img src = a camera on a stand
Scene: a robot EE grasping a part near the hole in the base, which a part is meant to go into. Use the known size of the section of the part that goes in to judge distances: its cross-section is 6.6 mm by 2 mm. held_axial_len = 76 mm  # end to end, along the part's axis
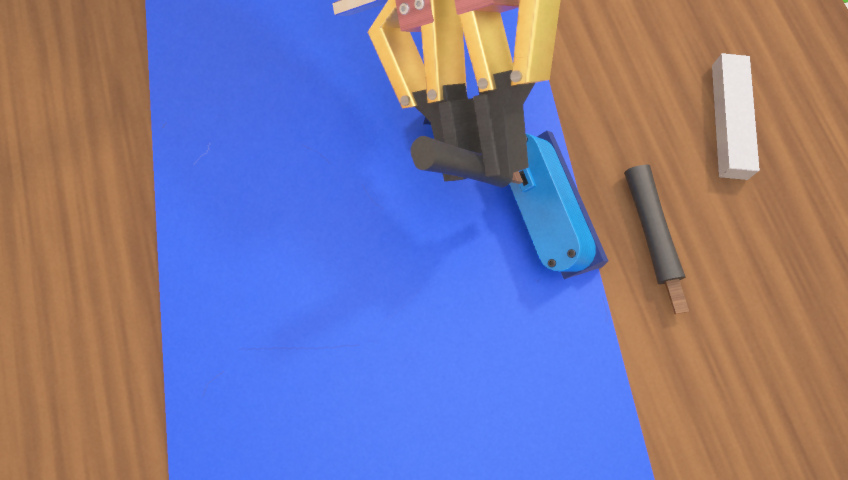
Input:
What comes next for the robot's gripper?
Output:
It's lined up and straight, so guide it straight in.
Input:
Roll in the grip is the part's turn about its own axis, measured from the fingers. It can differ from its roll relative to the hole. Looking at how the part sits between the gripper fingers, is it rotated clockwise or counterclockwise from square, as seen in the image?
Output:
Counterclockwise
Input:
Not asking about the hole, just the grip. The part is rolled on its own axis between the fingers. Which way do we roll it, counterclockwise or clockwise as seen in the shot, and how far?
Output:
Clockwise, 23°
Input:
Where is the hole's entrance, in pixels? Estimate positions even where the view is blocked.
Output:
(523, 178)
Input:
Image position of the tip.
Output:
(519, 177)
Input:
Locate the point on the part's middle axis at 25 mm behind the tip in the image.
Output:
(491, 170)
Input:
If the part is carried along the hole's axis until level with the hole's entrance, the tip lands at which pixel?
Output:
(523, 178)
